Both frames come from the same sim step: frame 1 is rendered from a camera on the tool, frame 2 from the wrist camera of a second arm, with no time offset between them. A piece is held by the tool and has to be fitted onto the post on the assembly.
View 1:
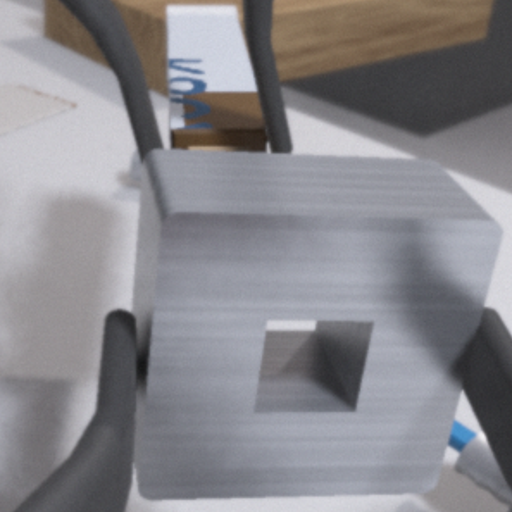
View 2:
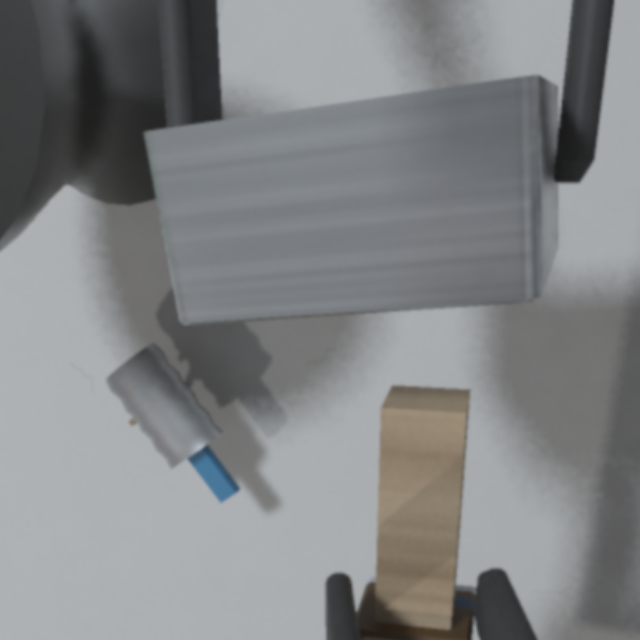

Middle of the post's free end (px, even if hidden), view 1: (229, 256)
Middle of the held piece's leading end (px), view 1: (276, 289)
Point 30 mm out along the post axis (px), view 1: (247, 392)
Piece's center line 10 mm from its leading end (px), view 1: (297, 333)
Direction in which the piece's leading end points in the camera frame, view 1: [-0.15, -0.46, 0.87]
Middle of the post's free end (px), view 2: (427, 398)
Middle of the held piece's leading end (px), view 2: (387, 282)
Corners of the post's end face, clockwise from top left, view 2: (391, 384), (470, 389), (466, 413), (380, 407)
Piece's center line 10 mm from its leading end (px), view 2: (378, 180)
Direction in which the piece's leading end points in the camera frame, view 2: [0.12, 0.90, 0.41]
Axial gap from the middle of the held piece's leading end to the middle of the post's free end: 12.9 mm
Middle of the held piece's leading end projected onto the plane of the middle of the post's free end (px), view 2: (383, 402)
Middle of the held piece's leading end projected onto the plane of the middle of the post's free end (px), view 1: (265, 239)
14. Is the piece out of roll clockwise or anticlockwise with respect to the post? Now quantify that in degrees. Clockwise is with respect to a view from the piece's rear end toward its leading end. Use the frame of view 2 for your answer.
5 deg clockwise
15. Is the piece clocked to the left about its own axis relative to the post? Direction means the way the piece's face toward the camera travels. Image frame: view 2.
Yes
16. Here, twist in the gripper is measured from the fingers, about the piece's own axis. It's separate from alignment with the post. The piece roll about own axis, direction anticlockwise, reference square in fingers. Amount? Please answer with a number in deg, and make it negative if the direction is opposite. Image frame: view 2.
-5
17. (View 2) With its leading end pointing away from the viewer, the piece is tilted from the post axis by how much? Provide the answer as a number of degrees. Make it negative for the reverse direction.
0
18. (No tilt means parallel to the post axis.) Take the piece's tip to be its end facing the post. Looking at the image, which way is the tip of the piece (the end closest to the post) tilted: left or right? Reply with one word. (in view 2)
right
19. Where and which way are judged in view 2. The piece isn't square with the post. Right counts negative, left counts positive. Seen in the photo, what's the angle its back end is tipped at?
7°
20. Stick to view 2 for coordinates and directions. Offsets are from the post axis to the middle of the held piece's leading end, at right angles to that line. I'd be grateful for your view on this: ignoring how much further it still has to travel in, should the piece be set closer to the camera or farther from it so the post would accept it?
farther
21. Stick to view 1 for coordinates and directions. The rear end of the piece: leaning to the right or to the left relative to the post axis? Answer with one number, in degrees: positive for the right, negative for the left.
7
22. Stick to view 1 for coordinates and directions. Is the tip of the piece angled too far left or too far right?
Too far left
